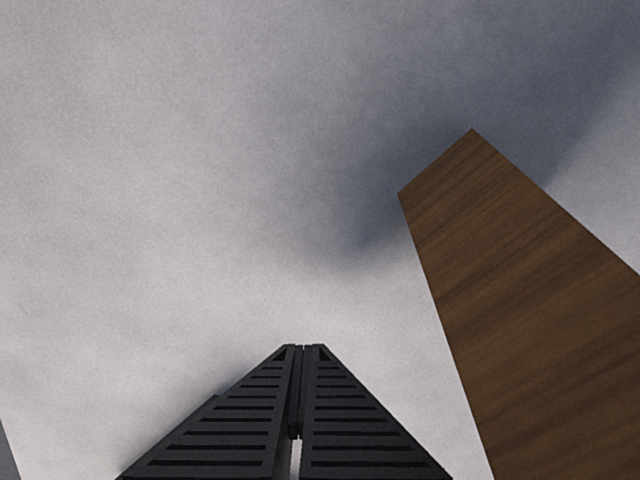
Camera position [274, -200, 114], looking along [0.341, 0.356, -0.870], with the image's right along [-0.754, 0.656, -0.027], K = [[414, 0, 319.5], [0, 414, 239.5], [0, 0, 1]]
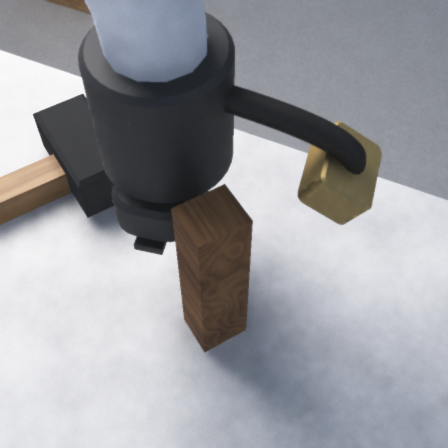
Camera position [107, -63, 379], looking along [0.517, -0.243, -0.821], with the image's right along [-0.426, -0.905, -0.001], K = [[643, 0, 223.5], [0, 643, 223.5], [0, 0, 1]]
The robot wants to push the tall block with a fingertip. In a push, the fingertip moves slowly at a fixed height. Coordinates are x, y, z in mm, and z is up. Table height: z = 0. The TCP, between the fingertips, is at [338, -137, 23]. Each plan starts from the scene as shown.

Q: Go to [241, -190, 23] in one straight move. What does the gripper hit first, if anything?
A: The tall block

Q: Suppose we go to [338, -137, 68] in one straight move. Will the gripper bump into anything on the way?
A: No.

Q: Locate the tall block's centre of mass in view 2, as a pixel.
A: [213, 277]
